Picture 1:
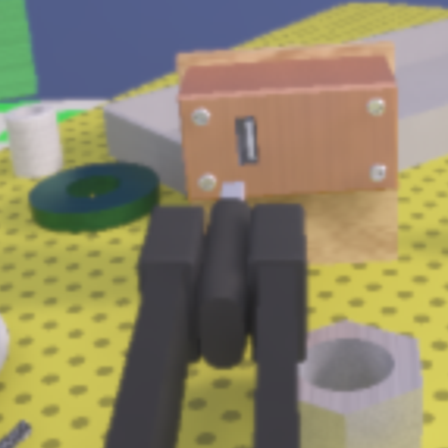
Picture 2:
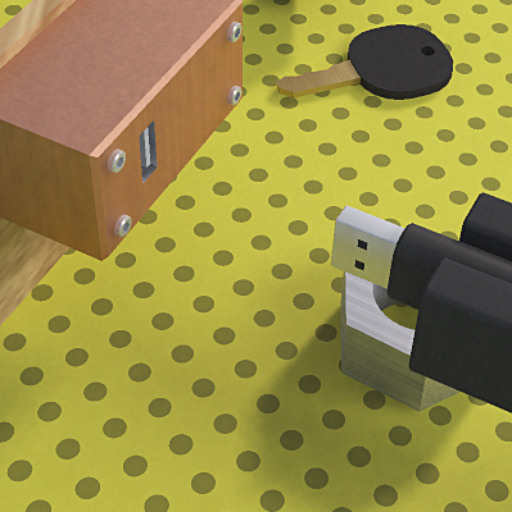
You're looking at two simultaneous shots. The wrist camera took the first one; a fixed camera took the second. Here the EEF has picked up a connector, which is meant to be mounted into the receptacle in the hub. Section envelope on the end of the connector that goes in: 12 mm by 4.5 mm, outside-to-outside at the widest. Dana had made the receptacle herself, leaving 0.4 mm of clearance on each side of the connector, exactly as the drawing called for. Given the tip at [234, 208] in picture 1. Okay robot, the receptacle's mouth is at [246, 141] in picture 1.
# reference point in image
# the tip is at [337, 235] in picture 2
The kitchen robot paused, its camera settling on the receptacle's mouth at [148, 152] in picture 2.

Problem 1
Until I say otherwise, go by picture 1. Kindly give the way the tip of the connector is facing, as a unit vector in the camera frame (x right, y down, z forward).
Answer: [0.00, -0.47, 0.88]

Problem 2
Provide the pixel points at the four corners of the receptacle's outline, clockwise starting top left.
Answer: [234, 117], [255, 116], [259, 164], [238, 165]

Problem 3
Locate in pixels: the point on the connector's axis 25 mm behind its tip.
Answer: [228, 263]

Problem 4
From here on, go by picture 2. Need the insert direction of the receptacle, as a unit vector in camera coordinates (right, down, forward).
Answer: [-0.90, -0.34, 0.27]

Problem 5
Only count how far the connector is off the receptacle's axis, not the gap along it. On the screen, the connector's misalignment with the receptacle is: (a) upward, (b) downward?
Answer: (b) downward

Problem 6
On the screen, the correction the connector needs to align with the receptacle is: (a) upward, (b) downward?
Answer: (a) upward

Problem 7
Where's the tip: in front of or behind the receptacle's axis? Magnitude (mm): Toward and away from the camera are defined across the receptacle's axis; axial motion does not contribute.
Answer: In front, 0.7 mm

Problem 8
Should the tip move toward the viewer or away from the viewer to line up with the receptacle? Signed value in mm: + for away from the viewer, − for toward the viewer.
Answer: 0.7

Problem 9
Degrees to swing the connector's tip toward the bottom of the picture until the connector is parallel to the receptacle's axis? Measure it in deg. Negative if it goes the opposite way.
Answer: 0

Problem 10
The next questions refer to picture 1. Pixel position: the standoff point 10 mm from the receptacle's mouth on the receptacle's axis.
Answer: [245, 155]

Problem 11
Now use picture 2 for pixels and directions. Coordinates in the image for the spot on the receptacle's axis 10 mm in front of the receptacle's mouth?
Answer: [193, 170]

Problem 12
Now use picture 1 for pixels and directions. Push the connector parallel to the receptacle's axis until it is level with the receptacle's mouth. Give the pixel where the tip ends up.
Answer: [241, 142]

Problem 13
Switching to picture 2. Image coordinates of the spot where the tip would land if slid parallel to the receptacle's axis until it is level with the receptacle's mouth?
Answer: [144, 158]

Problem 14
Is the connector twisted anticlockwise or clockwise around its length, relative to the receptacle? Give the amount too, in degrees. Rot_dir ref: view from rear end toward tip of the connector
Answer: Clockwise, 3°
